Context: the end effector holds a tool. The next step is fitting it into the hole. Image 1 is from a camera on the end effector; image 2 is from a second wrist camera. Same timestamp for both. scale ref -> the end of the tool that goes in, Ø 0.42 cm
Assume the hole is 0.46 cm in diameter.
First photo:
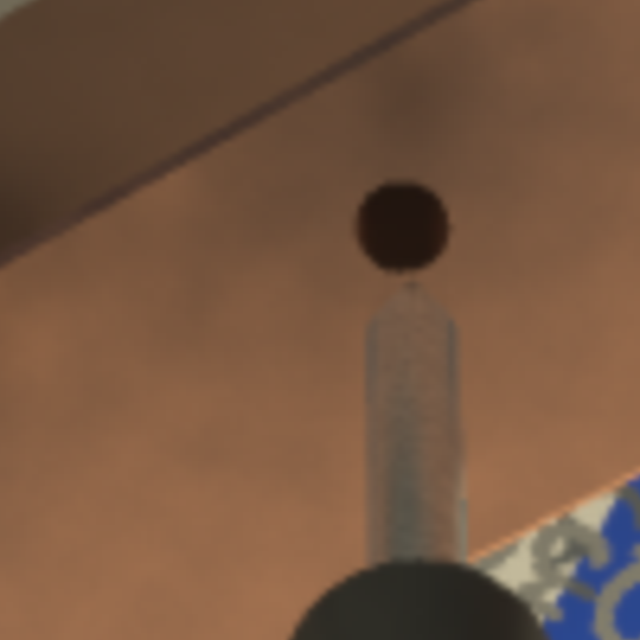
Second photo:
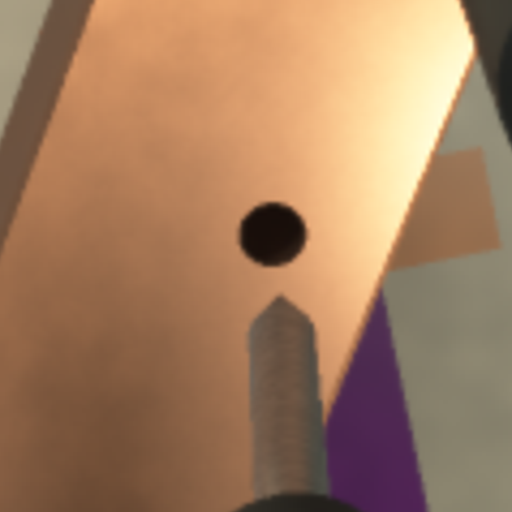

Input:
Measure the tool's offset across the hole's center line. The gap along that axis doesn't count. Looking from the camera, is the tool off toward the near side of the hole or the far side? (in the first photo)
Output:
Near side
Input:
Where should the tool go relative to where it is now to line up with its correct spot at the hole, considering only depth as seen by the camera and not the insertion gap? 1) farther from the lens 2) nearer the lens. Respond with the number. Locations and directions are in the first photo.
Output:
1
